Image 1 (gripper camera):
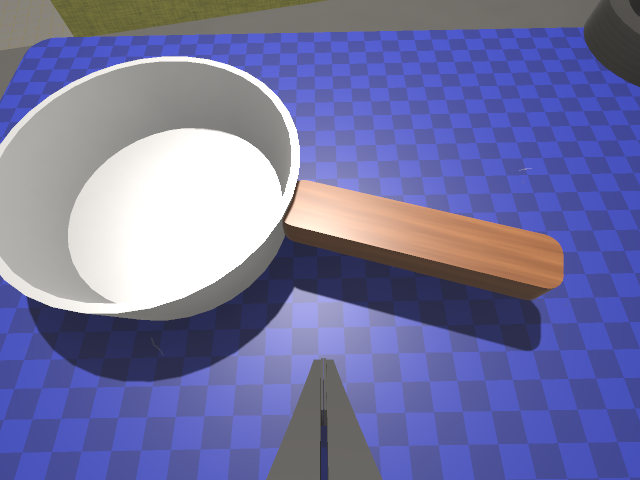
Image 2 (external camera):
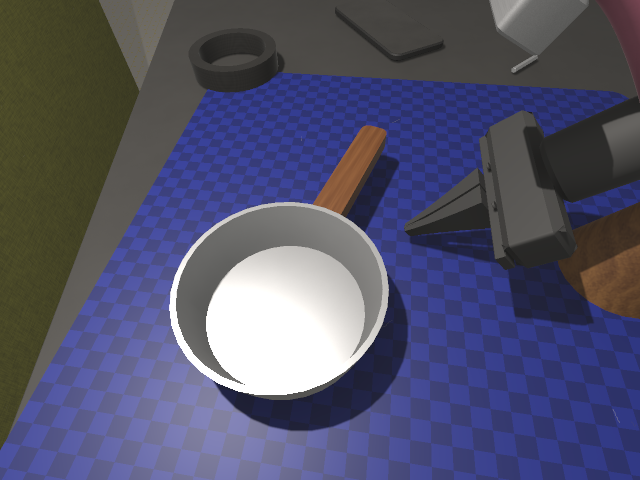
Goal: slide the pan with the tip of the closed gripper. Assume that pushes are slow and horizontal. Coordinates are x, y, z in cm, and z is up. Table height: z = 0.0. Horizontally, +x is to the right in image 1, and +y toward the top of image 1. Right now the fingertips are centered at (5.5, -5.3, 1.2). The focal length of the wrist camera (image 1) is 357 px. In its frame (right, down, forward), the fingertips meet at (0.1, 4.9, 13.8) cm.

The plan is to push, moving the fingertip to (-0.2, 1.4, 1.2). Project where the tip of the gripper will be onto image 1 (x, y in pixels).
(201, 217)

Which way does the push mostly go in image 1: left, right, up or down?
up

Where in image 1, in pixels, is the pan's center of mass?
(184, 199)

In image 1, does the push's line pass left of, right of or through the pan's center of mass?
Through it

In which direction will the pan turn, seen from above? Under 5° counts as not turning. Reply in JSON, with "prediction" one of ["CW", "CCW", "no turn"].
{"prediction": "no turn"}
